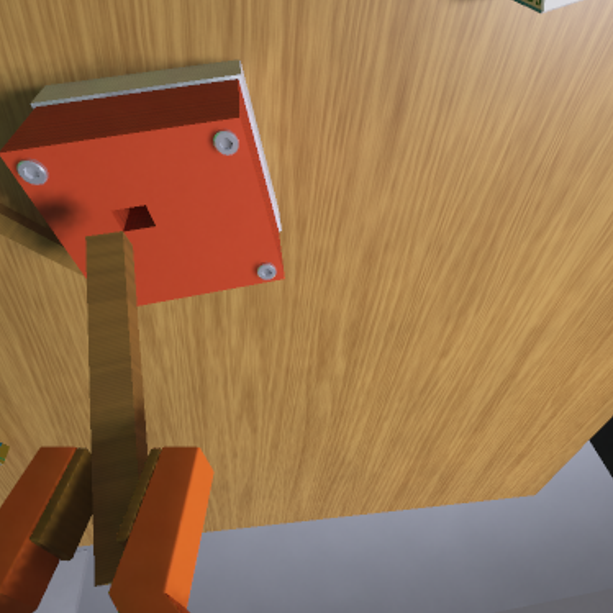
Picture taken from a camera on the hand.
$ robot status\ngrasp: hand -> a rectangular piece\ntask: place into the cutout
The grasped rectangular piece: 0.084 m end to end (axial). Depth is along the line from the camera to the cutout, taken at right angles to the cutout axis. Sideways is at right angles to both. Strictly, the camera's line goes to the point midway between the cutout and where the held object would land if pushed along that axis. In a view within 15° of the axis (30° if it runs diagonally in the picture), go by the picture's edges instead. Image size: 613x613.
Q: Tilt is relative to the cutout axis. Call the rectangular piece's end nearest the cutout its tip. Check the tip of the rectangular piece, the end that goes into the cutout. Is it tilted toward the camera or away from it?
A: Toward the camera
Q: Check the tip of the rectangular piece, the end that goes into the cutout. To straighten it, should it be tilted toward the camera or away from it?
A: Away from it
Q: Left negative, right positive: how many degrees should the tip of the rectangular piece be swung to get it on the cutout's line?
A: 13.4°
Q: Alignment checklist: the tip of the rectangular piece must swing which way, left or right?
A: right
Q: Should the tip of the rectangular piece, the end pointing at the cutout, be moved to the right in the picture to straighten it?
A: Yes
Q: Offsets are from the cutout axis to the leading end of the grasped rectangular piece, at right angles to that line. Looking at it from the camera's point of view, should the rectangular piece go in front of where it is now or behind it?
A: behind
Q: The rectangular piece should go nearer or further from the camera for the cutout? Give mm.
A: Further, 5 mm.
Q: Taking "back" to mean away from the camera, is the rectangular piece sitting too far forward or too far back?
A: too far forward
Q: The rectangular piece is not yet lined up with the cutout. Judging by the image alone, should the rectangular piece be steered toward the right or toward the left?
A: Toward the right
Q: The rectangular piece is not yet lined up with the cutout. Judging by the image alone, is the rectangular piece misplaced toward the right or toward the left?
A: Toward the left
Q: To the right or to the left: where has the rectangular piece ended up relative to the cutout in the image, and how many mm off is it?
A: To the left, 4 mm
